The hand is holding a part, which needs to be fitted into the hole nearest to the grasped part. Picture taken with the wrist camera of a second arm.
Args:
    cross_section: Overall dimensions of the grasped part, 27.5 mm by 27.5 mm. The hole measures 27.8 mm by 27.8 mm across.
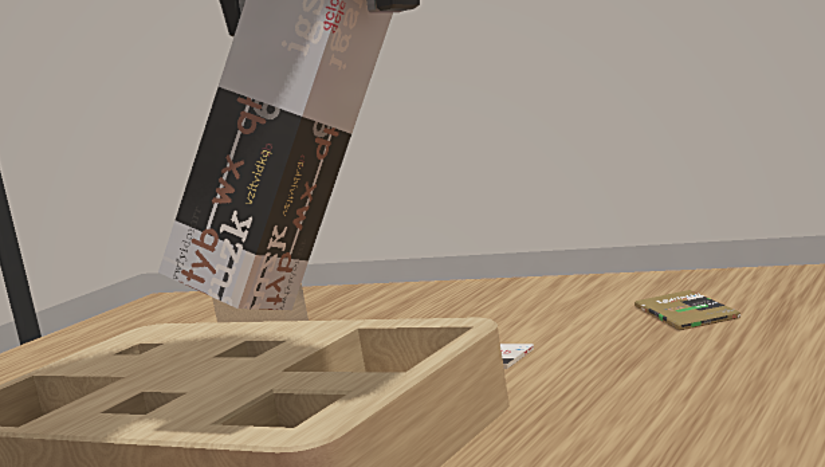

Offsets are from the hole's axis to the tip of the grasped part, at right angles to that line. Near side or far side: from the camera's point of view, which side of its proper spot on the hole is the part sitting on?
Near side

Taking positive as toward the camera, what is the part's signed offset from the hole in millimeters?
+2.7 mm

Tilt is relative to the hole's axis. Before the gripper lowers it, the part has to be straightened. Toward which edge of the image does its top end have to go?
Left

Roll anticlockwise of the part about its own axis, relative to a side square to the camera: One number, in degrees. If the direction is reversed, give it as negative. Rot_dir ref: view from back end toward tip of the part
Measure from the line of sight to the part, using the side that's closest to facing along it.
-32.8

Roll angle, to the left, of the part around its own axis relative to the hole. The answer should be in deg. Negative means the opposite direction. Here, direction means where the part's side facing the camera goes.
-3.2
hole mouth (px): (282, 407)
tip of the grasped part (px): (226, 291)
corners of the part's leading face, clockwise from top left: (158, 272), (216, 276), (291, 310), (237, 308)
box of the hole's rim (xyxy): [214, 389, 348, 426]
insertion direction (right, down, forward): [0.16, 0.96, 0.22]
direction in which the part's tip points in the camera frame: [-0.33, 0.93, 0.13]
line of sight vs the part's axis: 80.1°

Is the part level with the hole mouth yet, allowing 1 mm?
no
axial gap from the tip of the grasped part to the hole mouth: 36.9 mm
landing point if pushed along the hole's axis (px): (252, 416)
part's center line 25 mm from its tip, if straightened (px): (208, 203)
